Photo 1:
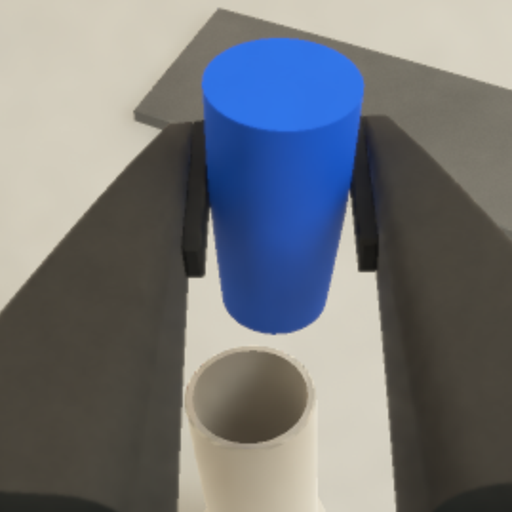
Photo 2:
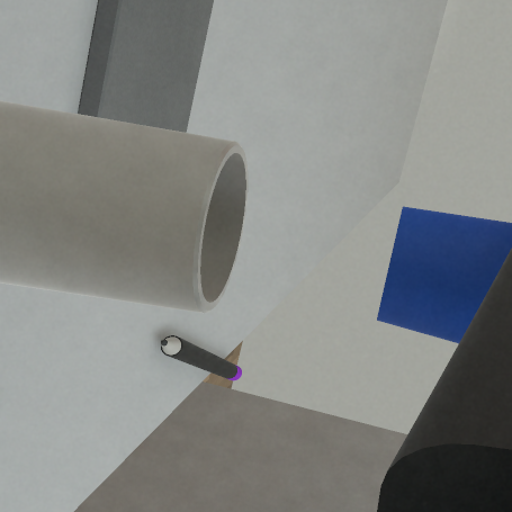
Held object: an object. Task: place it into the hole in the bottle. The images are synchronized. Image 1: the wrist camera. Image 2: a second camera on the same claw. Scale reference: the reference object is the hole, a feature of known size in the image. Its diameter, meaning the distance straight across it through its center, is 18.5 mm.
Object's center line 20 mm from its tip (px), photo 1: (278, 192)
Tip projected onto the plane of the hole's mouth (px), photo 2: (234, 238)
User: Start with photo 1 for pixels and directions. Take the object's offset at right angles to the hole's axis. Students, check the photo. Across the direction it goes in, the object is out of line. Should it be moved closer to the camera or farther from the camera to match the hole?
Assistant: Closer
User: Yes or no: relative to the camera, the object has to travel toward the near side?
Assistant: Yes
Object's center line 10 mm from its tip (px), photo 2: (463, 278)
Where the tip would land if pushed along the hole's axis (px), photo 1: (279, 374)
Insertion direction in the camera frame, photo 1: [0.05, 0.81, 0.59]
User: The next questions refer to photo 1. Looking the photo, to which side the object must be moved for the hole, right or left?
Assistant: Left
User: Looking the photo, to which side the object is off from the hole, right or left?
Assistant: Right
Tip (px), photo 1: (274, 294)
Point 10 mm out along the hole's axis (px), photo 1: (246, 357)
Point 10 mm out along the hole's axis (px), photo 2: (307, 240)
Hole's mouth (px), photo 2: (225, 227)
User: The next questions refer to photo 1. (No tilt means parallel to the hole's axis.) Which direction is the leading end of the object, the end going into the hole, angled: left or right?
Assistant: left
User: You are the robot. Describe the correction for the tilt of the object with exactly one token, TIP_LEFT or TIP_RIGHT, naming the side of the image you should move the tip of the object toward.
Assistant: TIP_RIGHT
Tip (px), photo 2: (389, 263)
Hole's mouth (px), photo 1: (250, 395)
